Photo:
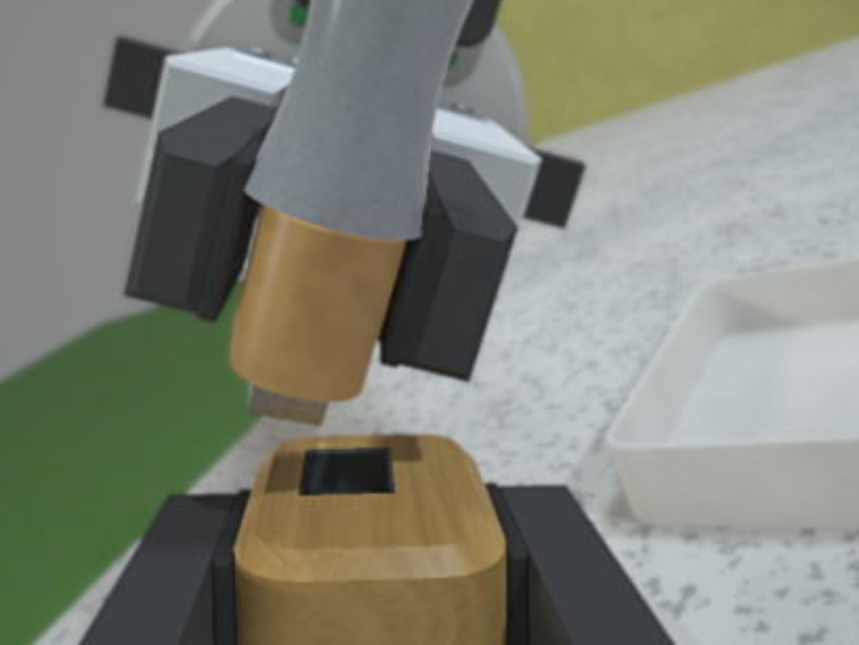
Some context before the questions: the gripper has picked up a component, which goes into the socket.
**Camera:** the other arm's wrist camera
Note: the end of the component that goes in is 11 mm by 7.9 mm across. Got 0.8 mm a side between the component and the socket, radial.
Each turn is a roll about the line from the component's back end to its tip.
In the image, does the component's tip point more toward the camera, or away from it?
Away
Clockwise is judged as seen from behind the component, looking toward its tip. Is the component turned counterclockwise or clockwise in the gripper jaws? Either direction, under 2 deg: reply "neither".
Counterclockwise
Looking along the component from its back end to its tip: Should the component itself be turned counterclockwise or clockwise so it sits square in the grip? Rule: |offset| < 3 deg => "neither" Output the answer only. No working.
Clockwise
